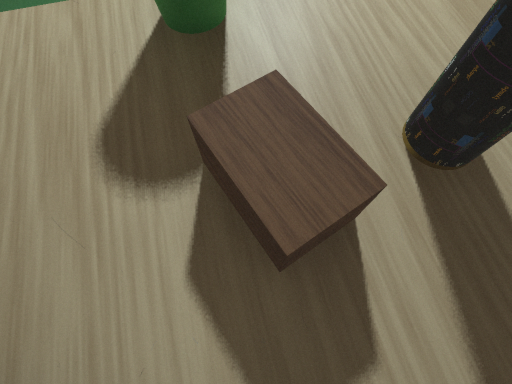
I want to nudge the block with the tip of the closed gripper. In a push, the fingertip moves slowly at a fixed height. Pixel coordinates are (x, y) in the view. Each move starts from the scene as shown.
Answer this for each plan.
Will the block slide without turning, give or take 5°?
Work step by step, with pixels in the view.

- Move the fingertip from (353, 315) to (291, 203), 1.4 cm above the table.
Center of mass: (277, 171)
Looking along the push, its line passes 0.1 cm right of the center of mass.
That leaves almost no lever to turn it.
Answer: Yes.

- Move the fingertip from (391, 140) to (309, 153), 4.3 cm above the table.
Center of mass: (277, 171)
The line of the push goes through the center of mass.
That leaves almost no lever to turn it.
Answer: Yes.
